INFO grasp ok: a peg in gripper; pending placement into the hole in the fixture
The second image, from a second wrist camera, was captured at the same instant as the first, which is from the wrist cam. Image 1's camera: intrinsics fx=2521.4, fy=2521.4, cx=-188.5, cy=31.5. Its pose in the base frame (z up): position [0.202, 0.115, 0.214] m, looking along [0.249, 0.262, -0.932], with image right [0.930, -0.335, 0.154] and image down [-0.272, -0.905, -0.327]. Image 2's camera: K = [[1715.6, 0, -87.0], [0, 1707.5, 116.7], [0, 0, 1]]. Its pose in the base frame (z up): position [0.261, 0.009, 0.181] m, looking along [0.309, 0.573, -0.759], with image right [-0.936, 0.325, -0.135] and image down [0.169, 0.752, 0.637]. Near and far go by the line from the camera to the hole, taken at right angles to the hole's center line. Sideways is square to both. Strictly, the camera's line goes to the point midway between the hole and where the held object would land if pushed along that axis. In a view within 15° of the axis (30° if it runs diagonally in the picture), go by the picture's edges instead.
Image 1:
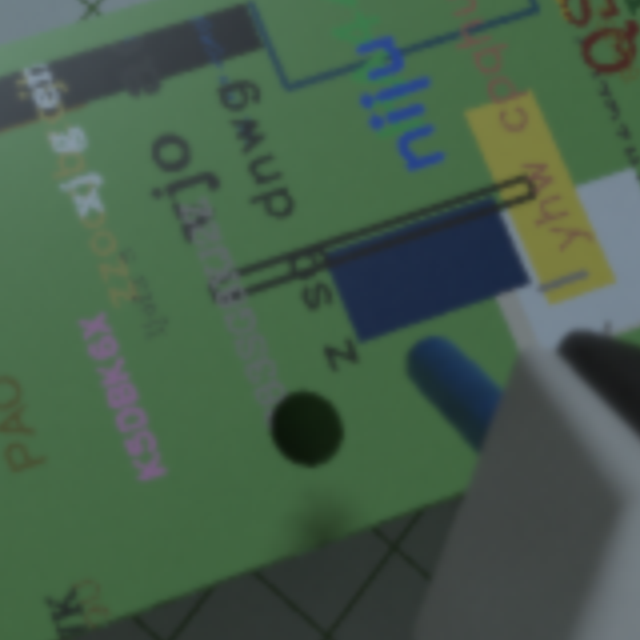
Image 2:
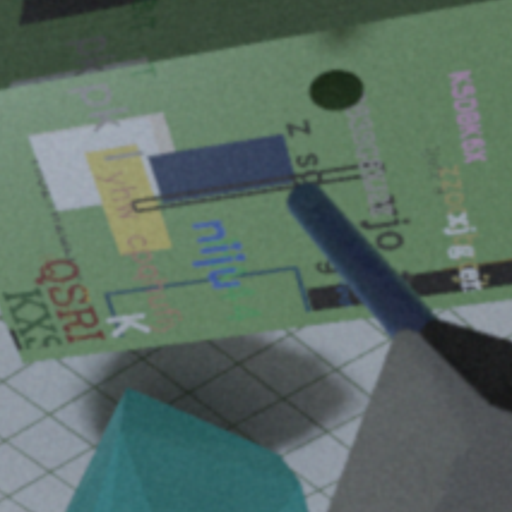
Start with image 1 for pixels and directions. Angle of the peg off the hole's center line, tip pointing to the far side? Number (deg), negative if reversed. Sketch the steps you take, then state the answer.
Tip at (432, 363)
10 mm back along its center line: (465, 396)
If it were straight, that would be at (491, 332)
The difference has a component of 47.6 px to the near side
At about 13.95 px/mm, that's 47.6 / 13.95 = 3.4 mm
Its tail end leans asin(3.4 / 10) = 20° that way, so its tip points to the far side
Answer: 20

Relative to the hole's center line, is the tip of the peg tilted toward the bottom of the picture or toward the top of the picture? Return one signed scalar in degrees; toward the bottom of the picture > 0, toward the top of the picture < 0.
-17

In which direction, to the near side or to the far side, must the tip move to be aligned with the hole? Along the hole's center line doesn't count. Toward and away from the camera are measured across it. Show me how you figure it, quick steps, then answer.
Image 1: tip at (432, 363), hole at (306, 428)
Image 2: tip at (305, 199), hole at (336, 90)
Let g be the gap along the axis, d the offset away from image 1's camera, and s the offset downward in image 1
s ≈ 0.1 mm
In image 1 it looks 9.7 mm out along the axis: 0.38 g + 0.92 d = 9.7
In image 2 it looks 10.6 mm out along the axis: 0.63 g + 0.2 d - 0.75 s = 10.6
Solving: g = 15.6 mm, d = 4.1 mm
Answer: Near side

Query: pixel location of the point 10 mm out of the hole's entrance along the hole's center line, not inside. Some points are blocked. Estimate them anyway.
(354, 403)

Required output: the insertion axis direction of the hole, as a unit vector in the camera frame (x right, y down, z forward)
[-0.15, 0.33, 0.93]

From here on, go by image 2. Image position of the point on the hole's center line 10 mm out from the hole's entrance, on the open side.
(341, 151)

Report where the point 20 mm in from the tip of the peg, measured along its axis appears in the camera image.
(366, 271)

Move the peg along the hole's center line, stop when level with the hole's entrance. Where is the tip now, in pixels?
(299, 100)

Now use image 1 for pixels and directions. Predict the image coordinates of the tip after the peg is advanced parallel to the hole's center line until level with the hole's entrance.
(351, 406)
